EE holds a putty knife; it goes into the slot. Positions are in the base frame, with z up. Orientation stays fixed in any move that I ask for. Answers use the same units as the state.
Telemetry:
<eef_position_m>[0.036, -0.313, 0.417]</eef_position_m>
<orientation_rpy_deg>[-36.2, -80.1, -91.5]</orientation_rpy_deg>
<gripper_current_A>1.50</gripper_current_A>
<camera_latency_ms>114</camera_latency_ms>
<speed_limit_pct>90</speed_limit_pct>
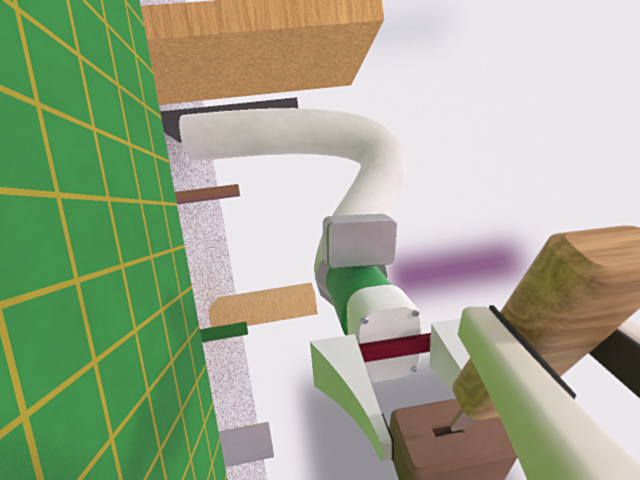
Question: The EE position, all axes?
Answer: [0.036, -0.313, 0.417]
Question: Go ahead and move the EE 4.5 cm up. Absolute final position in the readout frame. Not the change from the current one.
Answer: [0.036, -0.313, 0.462]
